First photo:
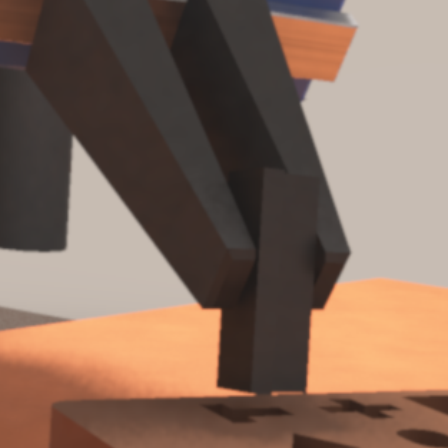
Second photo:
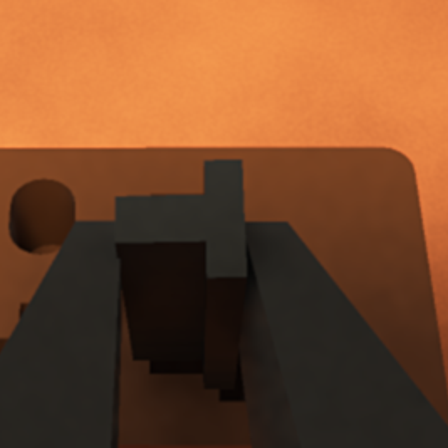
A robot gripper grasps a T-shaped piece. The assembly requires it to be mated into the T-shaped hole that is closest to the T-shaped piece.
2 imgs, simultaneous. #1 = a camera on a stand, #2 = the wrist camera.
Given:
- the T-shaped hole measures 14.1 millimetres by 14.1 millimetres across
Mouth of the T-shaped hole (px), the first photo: (252, 412)
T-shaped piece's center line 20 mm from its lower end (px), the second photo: (181, 286)
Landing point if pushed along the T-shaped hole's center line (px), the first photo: (265, 412)
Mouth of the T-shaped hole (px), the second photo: (200, 354)
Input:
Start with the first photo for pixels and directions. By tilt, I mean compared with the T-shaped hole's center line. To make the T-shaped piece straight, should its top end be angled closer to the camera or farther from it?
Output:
It should be angled closer to the camera.
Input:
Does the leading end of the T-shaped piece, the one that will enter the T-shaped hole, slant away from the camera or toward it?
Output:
toward
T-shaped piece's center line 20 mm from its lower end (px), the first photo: (273, 279)
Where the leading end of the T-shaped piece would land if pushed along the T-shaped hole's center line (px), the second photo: (181, 354)
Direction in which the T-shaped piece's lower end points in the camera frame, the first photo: [-0.06, 1.00, 0.03]
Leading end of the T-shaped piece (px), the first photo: (266, 391)
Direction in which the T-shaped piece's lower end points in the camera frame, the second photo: [0.07, 0.38, 0.92]
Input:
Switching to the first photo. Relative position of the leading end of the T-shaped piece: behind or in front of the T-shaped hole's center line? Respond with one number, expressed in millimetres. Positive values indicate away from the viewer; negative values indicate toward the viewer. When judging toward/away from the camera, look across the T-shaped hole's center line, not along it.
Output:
1.2
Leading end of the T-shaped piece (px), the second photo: (182, 341)
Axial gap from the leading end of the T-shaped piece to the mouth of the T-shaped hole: 3.8 mm
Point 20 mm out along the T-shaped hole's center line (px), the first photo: (261, 301)
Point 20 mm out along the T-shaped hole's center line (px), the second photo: (207, 281)
